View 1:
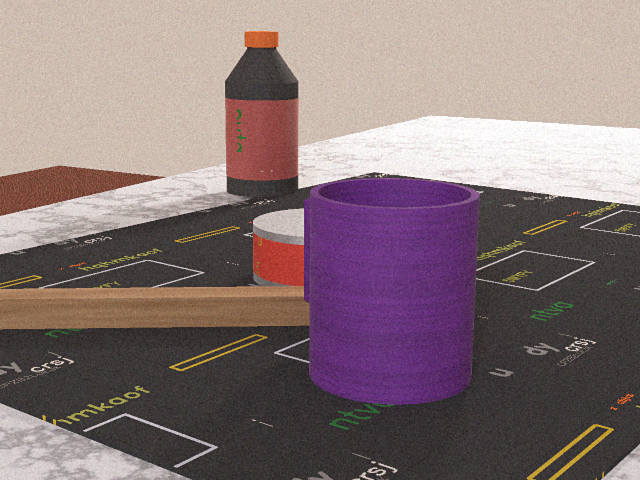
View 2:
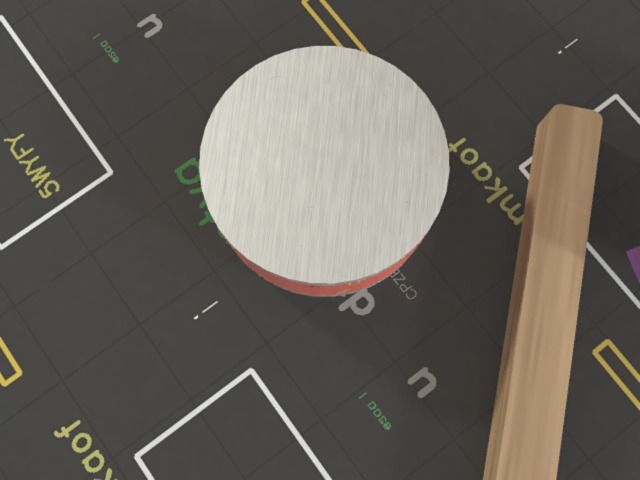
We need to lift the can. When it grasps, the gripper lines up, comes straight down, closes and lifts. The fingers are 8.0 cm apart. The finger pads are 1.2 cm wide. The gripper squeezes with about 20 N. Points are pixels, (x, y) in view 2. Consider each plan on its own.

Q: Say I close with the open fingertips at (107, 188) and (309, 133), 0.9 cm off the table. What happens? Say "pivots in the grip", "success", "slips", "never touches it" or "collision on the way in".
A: collision on the way in

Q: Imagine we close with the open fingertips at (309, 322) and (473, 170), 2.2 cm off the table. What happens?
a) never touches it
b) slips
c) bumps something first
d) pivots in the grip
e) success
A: b

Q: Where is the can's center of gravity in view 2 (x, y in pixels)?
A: (324, 175)
